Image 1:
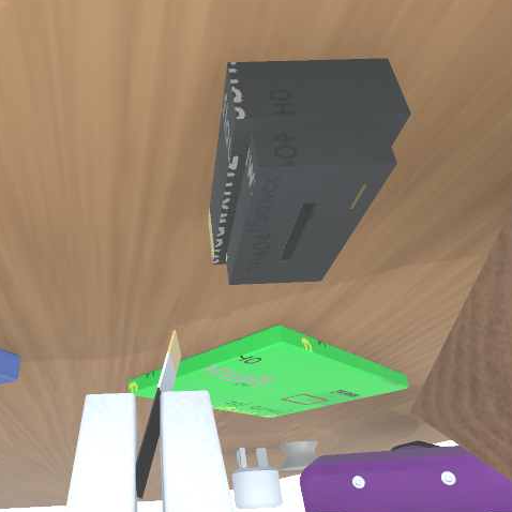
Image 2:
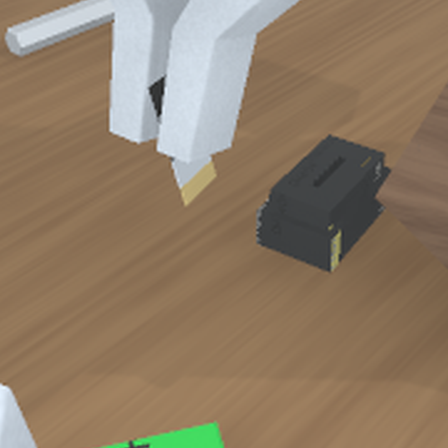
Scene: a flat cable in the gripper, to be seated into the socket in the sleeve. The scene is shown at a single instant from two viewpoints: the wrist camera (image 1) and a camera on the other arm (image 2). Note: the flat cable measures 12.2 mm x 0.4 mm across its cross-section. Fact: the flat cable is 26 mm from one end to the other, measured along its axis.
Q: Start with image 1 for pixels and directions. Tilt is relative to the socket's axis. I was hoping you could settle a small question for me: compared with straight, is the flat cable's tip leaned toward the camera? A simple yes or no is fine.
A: No
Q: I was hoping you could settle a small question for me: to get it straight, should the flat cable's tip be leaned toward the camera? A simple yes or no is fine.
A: Yes
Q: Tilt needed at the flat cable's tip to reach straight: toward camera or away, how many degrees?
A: Toward, 3°
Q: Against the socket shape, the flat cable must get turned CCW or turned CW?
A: CW
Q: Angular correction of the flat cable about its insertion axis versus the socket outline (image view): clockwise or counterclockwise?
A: clockwise
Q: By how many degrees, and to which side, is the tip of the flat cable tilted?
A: 17° to the right
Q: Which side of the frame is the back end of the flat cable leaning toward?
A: Left
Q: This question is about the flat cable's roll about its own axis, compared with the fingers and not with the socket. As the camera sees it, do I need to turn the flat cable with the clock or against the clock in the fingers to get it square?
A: with
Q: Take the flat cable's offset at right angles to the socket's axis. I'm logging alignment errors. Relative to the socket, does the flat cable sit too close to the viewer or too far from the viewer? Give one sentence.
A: It sits too far from the viewer.
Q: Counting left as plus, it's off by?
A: 19.8 mm
